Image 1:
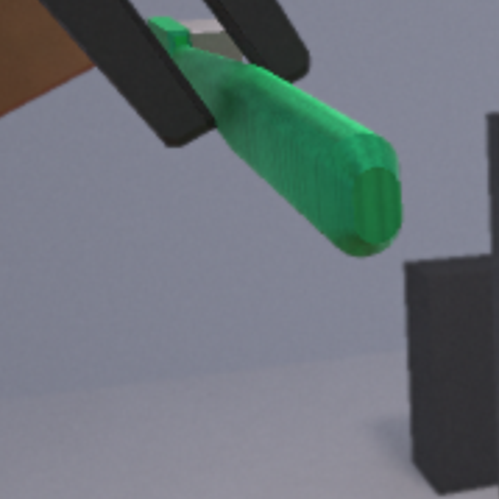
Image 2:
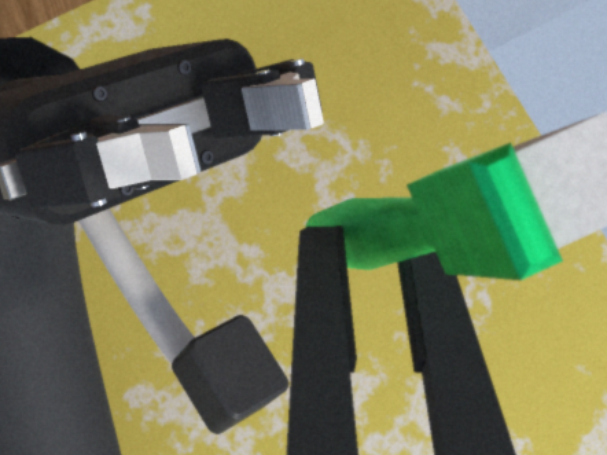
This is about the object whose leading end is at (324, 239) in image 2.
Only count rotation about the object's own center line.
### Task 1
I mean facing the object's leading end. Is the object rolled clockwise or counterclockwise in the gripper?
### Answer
clockwise
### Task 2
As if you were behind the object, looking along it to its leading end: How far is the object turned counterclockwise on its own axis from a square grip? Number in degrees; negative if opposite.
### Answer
24
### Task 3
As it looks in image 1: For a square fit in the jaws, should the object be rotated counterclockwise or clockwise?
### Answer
counterclockwise
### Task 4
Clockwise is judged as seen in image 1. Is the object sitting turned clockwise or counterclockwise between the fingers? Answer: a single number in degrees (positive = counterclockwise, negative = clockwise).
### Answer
-24
